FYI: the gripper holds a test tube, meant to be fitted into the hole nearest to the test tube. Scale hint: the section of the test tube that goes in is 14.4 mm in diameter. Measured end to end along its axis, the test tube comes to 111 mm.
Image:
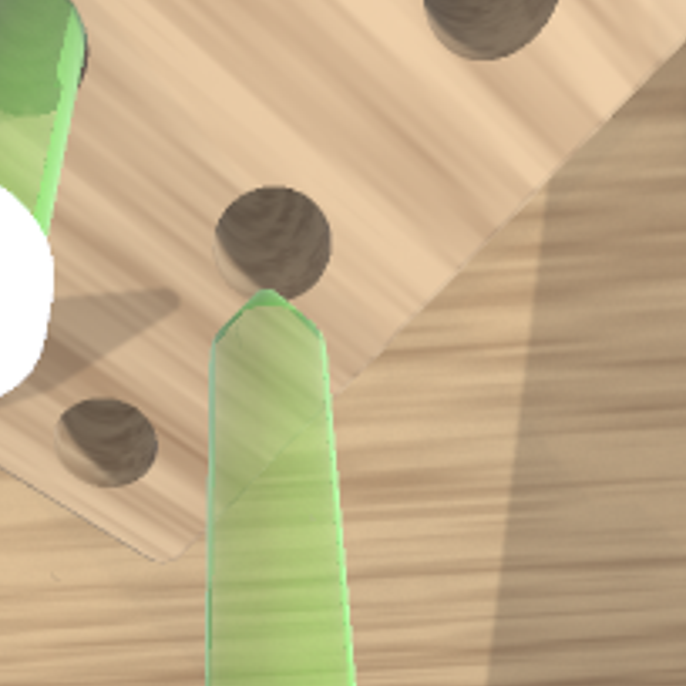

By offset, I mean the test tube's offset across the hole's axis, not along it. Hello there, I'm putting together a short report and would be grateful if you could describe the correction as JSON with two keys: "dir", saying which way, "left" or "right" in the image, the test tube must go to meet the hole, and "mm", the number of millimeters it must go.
{"dir": "right", "mm": 1.1}
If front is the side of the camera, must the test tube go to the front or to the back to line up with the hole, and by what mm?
To the front, 3.2 mm.
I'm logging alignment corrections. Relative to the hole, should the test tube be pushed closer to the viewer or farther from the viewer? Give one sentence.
It should be pushed closer to the viewer.
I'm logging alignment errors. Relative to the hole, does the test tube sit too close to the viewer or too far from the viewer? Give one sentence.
It sits too far from the viewer.
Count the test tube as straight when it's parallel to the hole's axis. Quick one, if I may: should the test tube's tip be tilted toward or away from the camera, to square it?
Away
